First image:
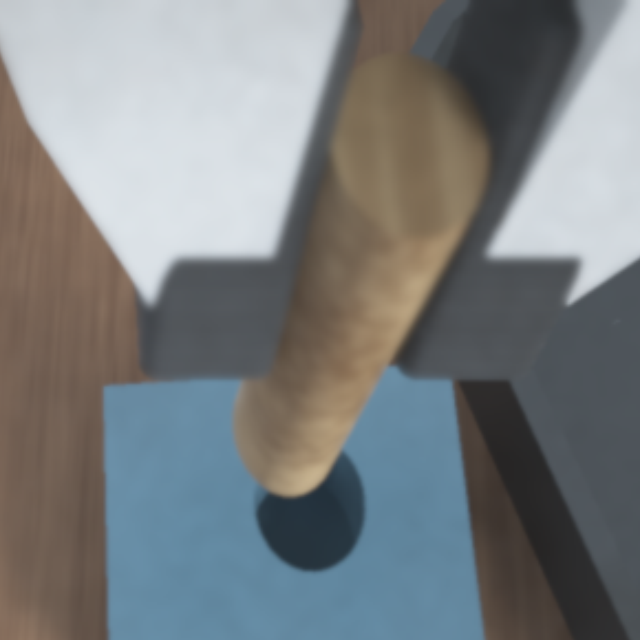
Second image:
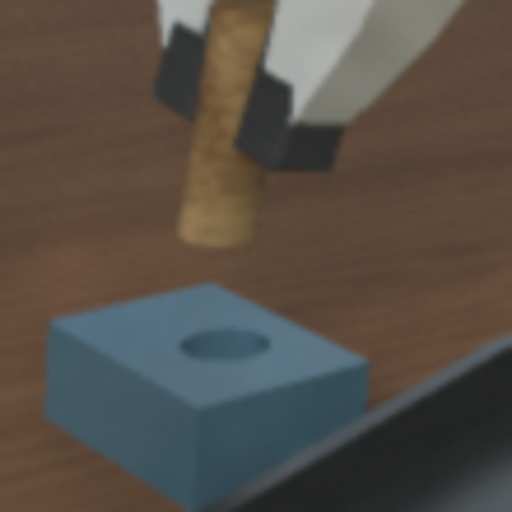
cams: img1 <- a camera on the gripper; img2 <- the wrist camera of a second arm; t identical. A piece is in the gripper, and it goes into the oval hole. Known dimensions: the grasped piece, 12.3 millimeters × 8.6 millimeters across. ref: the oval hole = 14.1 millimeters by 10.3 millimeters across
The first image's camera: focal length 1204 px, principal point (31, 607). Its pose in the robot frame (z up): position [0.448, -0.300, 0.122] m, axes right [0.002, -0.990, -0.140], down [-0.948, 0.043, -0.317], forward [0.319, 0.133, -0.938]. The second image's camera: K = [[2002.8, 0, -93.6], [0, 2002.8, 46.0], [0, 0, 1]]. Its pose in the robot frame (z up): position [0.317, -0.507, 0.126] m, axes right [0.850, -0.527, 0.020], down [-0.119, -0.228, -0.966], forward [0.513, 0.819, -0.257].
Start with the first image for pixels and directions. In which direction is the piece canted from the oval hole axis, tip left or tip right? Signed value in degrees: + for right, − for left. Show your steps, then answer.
Tip at (284, 426)
30 mm back along its center line: (387, 191)
If it were straight, that would be at (314, 192)
The difference has a component of 72.5 px right
At about 17.5 px/mm, that's 72.5 / 17.5 = 4.1 mm
Its top leans asin(4.1 / 30) = 8° that way, so its tip points left
Final answer: -8
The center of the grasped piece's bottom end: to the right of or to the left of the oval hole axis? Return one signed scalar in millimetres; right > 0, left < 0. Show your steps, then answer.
Tip at (284, 426), oval hole at (309, 502)
Gap along the axis ≈ 15.9 mm
Pushed straight in, it lands at (275, 503)
Its miss has a component of 33.6 px left
Scale that way ≈ 10.82 px/mm
Offset = 33.6 / 10.82 = 3.1 mm
Final answer: -3.1
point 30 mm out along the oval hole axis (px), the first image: (341, 332)
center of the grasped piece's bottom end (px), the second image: (217, 230)
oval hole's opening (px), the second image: (225, 345)
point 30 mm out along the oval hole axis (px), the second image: (238, 140)
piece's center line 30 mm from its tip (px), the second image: (250, 30)
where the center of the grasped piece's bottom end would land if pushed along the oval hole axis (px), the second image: (210, 337)
